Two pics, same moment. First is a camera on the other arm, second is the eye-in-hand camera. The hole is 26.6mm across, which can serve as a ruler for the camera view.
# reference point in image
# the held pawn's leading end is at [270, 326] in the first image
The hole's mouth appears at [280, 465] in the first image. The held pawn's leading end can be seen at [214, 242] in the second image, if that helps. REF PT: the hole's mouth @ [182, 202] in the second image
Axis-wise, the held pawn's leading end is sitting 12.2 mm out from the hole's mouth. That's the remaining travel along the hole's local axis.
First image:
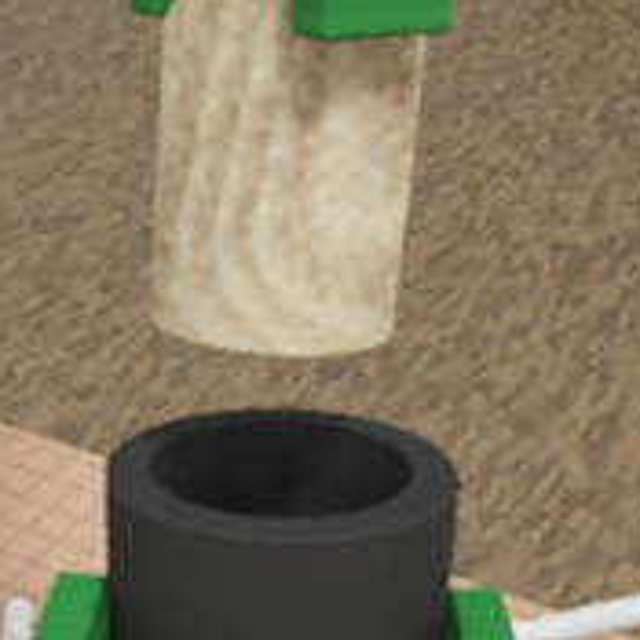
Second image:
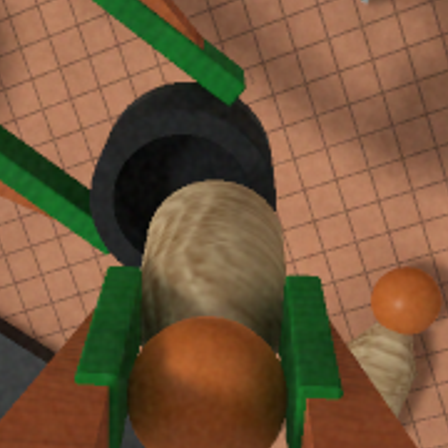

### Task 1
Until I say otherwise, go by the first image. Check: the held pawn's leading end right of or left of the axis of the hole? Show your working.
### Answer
Leading end at [270, 326], hole at [280, 465]
Gap along the axis ≈ 12.2 mm
Pushed straight in, it lands at [267, 440]
Its miss has a component of 13.8 px left
Scale that way ≈ 9.77 px/mm
Offset = 13.8 / 9.77 = 1.4 mm
Final answer: Left
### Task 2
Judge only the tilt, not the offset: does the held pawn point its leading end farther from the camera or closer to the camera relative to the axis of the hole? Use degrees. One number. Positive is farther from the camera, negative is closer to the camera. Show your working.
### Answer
If it were straight, the held pawn would be seen about 74° from end-on
It's seen about 76° from end-on
Its tail end leans 76 - 74 = 2° farther from the camera, so its leading end points closer to the camera
Final answer: -2
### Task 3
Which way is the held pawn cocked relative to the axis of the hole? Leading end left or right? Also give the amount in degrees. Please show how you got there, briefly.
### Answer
Leading end at [270, 326]
20 mm back along its center line: [287, 118]
If it were straight, that would be at [276, 119]
The difference has a component of 10.6 px right
At about 10.58 px/mm, that's 10.6 / 10.58 = 1.0 mm
Its tail end leans asin(1.0 / 20) = 3° that way, so its leading end points left
Final answer: Left, 3°
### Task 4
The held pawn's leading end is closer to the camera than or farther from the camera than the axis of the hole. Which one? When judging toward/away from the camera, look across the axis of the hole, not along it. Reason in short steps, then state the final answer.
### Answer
The first image: leading end at [270, 326], hole at [280, 465]
The second image: leading end at [214, 242], hole at [182, 202]
Let g be the gap along the axis, d the offset away from the first image's camera, and s the offset to the right in the first image
s ≈ -1.4 mm
In the first image it looks 13.9 mm out along the axis: 0.93 g + 0.37 d = 13.9
In the second image it looks 6.9 mm across the axis (right is positive): 0.87 d - 0.5 s = 6.9
Solving: g = 12.1 mm, d = 7.1 mm
Final answer: Farther
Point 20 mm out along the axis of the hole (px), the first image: [287, 266]
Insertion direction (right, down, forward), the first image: [0.01, 0.89, 0.46]
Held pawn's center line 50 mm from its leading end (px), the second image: [206, 400]
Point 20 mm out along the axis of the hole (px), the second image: [176, 241]
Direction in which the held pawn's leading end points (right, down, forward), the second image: [0.09, -0.48, 0.87]
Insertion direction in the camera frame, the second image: [0.09, -0.42, 0.90]
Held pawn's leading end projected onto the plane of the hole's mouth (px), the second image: [216, 218]
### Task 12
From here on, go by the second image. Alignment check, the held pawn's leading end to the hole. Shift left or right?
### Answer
Left
